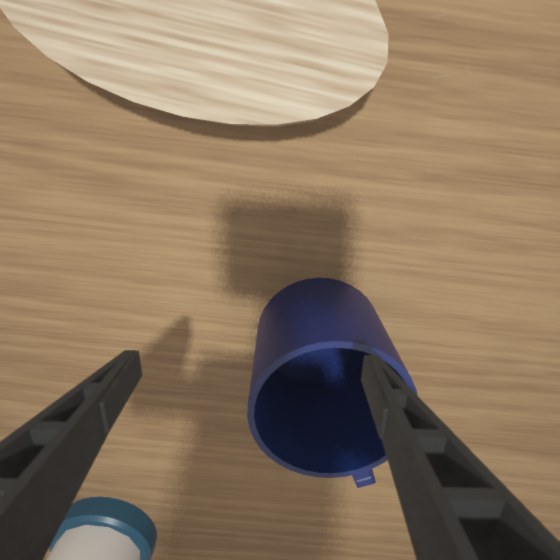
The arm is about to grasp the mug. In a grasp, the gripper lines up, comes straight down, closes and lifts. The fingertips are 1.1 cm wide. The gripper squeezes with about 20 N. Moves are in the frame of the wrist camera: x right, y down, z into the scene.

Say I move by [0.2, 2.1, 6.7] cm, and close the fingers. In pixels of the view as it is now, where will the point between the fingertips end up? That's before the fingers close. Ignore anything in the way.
[264, 375]

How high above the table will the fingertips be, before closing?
5.6 cm

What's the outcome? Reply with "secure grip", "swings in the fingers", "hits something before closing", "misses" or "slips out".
secure grip
